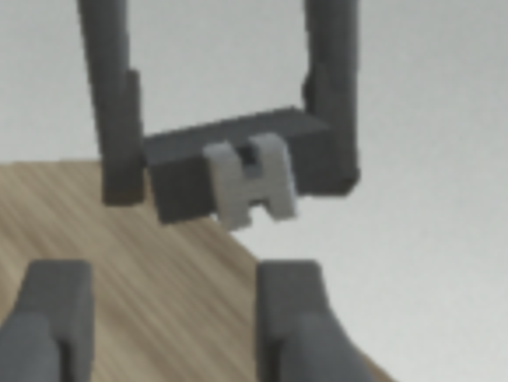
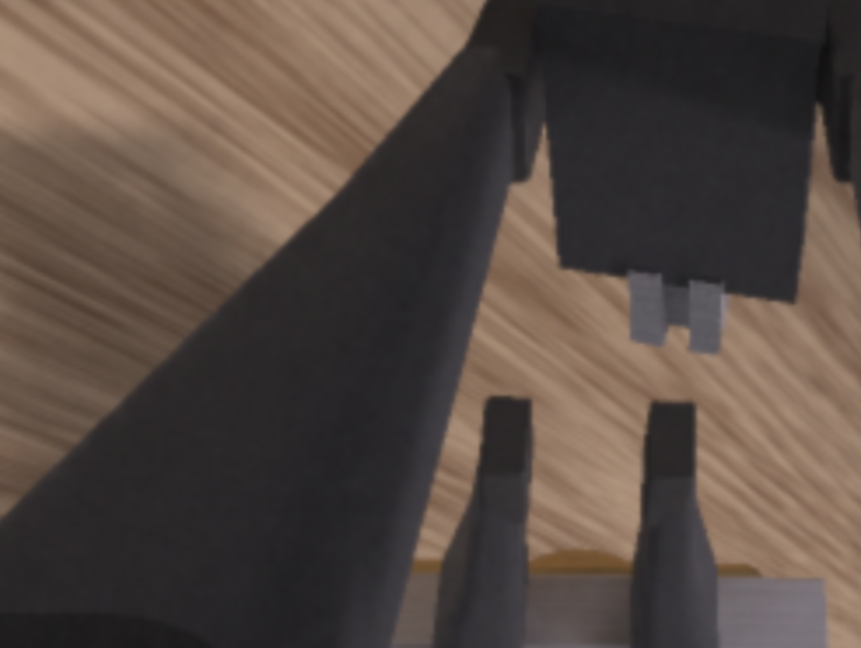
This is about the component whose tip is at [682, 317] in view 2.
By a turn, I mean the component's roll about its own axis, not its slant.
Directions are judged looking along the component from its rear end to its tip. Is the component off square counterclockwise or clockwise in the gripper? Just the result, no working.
clockwise
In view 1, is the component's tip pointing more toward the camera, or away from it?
toward
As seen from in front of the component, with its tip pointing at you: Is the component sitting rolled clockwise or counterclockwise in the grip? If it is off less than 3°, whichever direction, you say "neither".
counterclockwise
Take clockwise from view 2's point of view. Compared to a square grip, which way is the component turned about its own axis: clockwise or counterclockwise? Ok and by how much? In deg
clockwise, 10°
